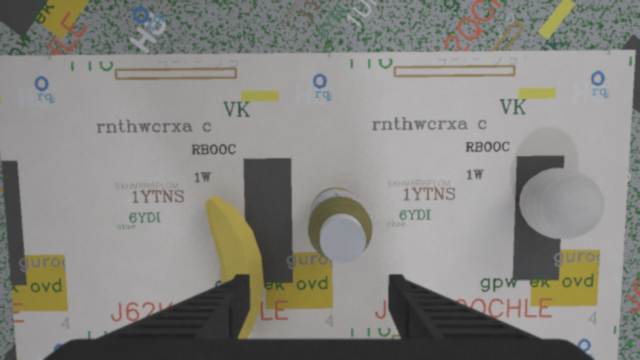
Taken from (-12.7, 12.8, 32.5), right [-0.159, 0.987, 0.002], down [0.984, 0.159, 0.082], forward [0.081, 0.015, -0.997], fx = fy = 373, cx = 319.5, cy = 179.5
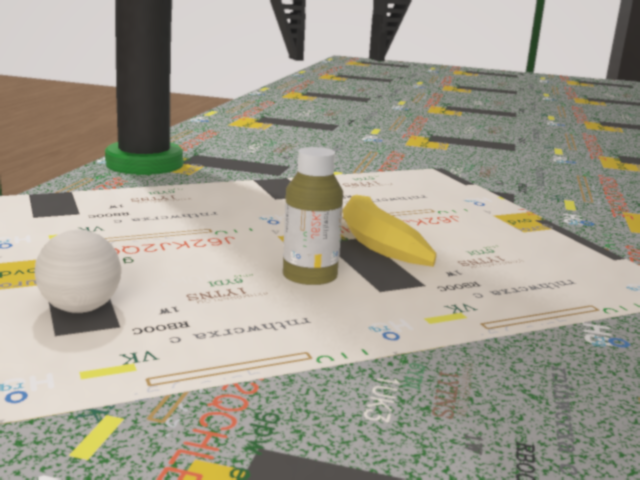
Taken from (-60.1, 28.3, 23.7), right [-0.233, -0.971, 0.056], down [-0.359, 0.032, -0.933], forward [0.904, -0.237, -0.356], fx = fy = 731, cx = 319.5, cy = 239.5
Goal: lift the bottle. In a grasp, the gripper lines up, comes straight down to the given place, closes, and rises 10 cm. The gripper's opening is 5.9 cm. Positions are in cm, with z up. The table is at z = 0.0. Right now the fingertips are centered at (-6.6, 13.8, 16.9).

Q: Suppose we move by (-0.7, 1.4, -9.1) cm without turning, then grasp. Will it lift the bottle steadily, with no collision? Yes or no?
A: Yes
